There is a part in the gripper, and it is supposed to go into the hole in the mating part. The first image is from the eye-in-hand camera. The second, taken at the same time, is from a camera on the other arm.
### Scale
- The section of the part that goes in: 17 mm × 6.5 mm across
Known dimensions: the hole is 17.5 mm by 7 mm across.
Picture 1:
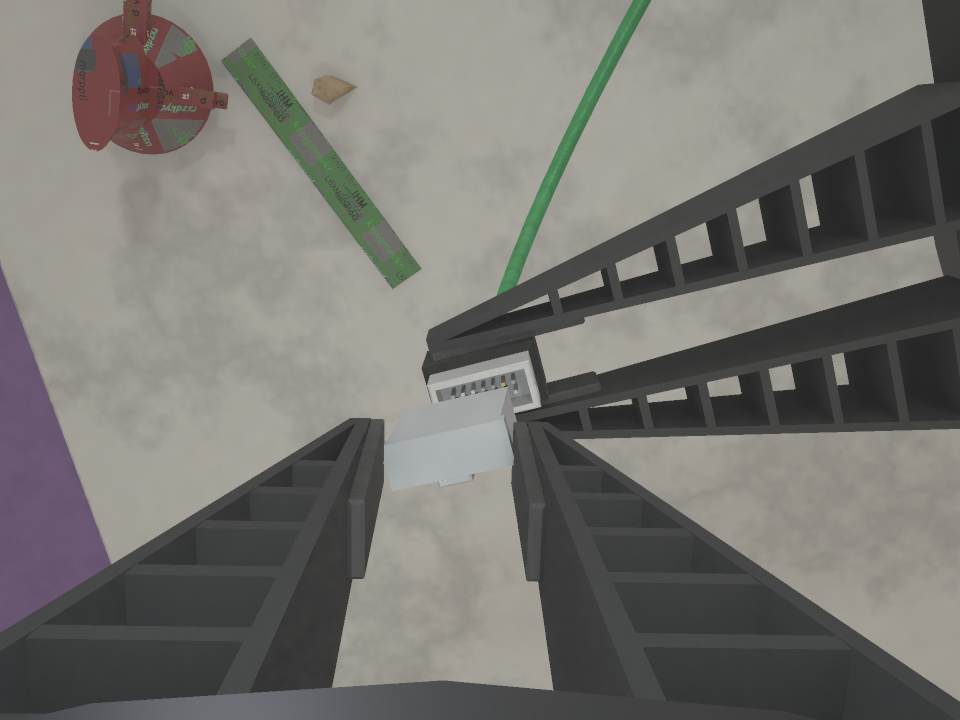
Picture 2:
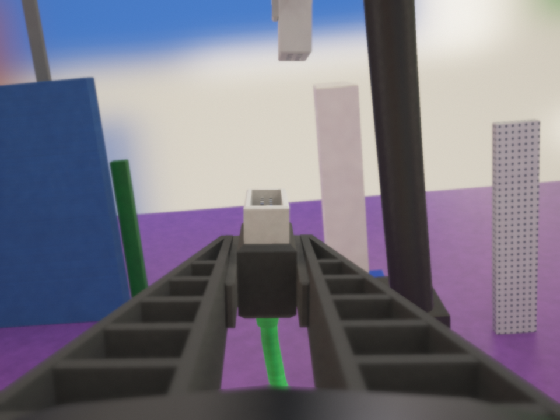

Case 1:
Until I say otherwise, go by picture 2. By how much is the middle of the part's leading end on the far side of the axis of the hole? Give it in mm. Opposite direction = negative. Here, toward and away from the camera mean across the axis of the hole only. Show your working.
Picture 2: leading end at [293, 57], hole at [266, 197]
Picture 1: leading end at [461, 416], hole at [484, 396]
Let g be the gap along the axis, d the offset away from picture 2's camera, and s the offset to the right in picture 2
s ≈ 6.1 mm
In picture 2 it looks 30.1 mm out along the axis: 0.98 g + 0.21 d - 0.01 s = 30.1
In picture 1 it looks -3.4 mm across the axis (right is positive): -0.95 d - 0.31 s = -3.4
Solving: g = 30.4 mm, d = 1.6 mm
So: 1.6

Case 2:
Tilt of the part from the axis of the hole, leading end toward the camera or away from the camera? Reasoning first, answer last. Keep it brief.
If it were straight, the part would be seen about 92° from end-on
It's seen about 96° from end-on
Its back end leans 96 - 92 = 4° away from the camera, so its leading end points toward the camera
So: toward

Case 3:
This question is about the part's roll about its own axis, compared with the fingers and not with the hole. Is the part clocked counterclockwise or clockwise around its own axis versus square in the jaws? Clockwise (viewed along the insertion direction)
counterclockwise

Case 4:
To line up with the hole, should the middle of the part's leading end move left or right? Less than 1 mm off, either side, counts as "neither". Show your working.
Leading end at [293, 57], hole at [266, 197]
Gap along the axis ≈ 30.4 mm
Pushed straight in, it lands at [293, 195]
Its miss has a component of 27.1 px right
Scale that way ≈ 4.41 px/mm
Offset = 27.1 / 4.41 = 6.1 mm
So: left
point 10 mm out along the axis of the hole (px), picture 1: [482, 412]
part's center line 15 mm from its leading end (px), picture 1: [449, 449]
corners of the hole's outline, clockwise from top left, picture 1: [435, 390], [524, 368], [533, 402], [444, 424]
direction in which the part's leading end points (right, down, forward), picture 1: [0.10, -0.26, 0.96]
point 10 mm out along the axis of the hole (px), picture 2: [265, 152]
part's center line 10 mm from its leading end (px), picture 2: [293, 9]
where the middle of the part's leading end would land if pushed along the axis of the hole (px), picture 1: [468, 368]
